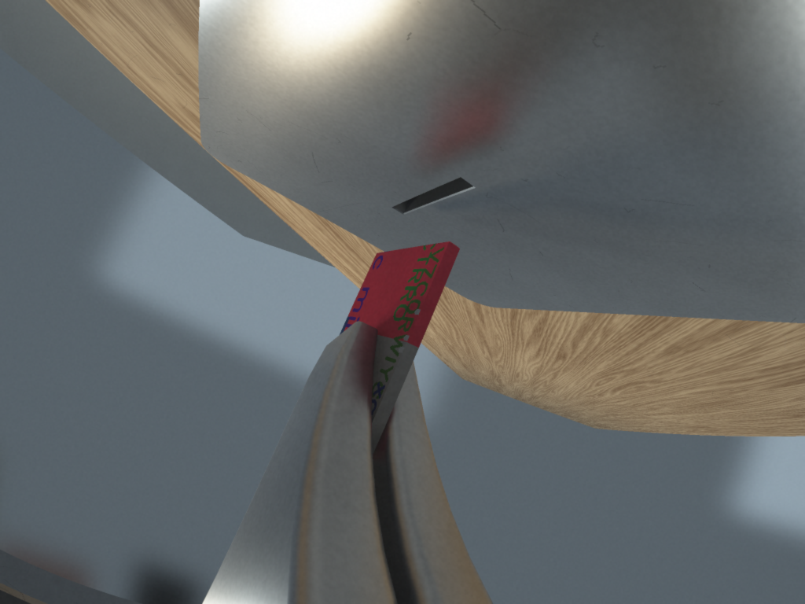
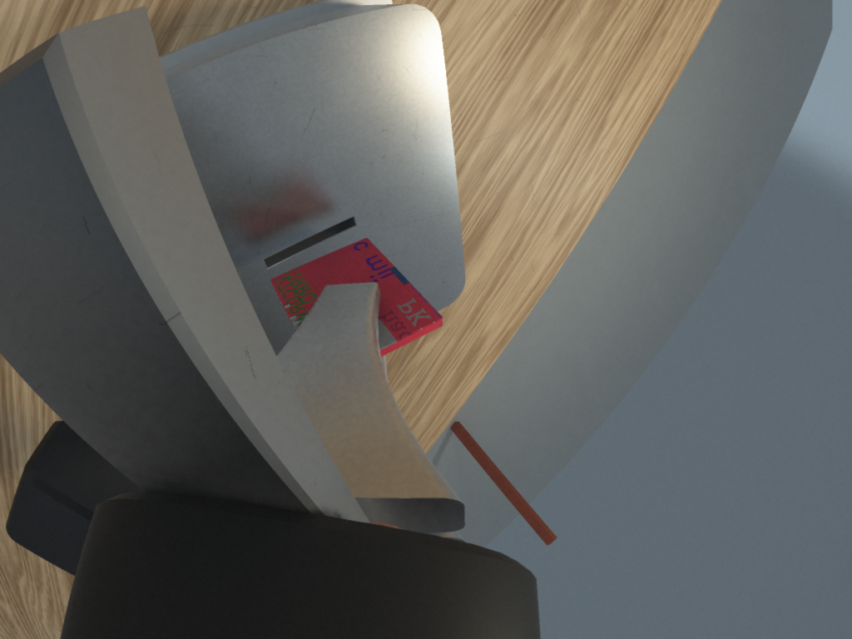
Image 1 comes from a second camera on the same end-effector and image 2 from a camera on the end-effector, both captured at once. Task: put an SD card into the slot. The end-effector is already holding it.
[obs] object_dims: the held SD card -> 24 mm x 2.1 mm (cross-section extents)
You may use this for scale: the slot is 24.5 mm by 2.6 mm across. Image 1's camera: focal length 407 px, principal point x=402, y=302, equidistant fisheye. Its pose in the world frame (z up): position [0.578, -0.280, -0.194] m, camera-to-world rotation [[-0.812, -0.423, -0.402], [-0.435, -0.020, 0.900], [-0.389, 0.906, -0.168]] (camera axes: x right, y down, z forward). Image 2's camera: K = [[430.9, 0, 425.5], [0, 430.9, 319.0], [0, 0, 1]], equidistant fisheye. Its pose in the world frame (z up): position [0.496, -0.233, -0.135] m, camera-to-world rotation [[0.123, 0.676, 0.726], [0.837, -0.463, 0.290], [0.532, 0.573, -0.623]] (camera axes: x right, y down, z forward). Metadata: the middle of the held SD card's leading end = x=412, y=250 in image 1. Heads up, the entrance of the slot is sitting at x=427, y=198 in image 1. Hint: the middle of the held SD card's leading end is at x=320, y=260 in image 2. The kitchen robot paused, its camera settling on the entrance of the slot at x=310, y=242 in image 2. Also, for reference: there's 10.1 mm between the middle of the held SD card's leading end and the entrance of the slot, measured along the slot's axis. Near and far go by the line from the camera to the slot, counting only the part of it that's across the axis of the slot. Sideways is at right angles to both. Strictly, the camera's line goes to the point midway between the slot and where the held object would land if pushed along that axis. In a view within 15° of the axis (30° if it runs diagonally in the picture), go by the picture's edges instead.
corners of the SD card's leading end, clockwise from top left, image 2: x=270, y=278, x=366, y=237, x=368, y=244, x=272, y=285
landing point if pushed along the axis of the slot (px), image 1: x=434, y=200
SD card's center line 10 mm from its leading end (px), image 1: x=388, y=304
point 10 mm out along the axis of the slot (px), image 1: x=405, y=247
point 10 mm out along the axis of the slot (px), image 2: x=325, y=261
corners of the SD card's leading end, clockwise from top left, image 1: x=377, y=252, x=449, y=240, x=460, y=247, x=385, y=257
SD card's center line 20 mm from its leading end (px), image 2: x=356, y=311
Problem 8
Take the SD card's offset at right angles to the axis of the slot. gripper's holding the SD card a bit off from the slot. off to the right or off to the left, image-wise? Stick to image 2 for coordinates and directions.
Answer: to the left
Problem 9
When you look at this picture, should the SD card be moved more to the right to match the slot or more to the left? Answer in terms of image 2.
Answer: right
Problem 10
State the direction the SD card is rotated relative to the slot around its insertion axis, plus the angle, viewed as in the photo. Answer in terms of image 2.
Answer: clockwise, 3°
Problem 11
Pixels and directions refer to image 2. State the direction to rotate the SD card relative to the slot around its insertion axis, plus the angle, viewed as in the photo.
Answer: counterclockwise, 3°
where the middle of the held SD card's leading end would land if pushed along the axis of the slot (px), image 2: x=305, y=241
